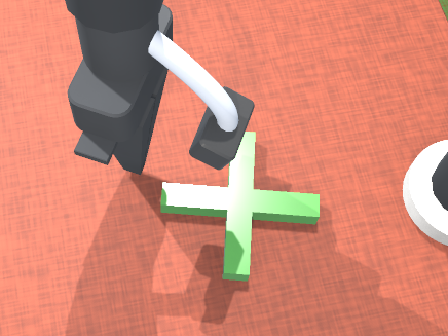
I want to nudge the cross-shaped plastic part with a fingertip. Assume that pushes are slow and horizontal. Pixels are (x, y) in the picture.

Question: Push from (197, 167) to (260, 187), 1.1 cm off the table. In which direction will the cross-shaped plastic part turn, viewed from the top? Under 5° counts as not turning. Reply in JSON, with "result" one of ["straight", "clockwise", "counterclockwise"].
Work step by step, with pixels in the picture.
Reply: In the picture, it goes mostly right.
The center of mass is at (239, 203).
The push's line passes above the center of mass.
Pushing right, above the center of mass, turns it clockwise.
Answer: {"result": "clockwise"}
